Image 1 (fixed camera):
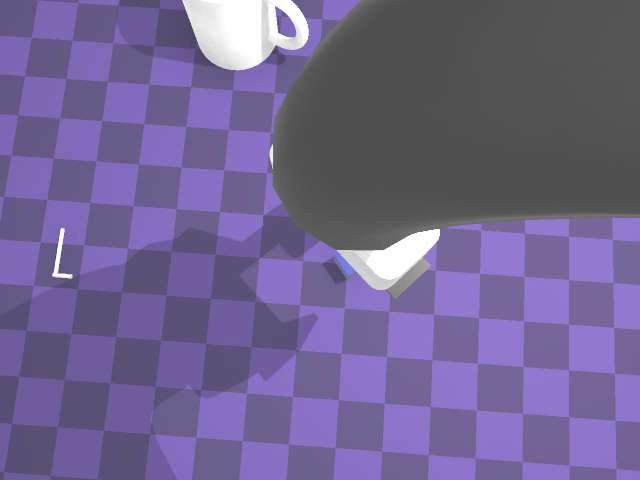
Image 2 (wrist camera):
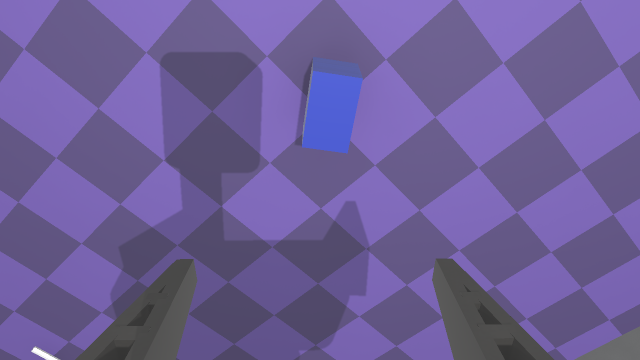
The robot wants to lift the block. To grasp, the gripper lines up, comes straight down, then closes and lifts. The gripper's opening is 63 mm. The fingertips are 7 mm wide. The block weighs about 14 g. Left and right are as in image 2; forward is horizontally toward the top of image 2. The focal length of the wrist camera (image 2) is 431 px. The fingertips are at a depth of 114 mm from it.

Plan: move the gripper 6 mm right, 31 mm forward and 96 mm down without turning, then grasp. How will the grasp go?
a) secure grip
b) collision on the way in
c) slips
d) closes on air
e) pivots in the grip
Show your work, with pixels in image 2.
Open fingertips: (255, 61) and (403, 62)
Their height above the table: 8 mm
Way in: clear.
The fingers overlap it by 15 mm from their tips.
Width at the pads: 19 mm
Once gripped, the pads press on it head-on.
Weight: about 14 g
Center of mass: (330, 104), 16 mm horizontally from the middle of where it's gripped
The pads can hold that.
Answer: a

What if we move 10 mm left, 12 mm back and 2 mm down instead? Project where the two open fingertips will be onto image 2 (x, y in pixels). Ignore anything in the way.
(165, 300) and (389, 299)

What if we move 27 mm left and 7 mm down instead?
(103, 254) and (330, 253)

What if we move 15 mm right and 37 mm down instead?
(265, 197) and (450, 197)
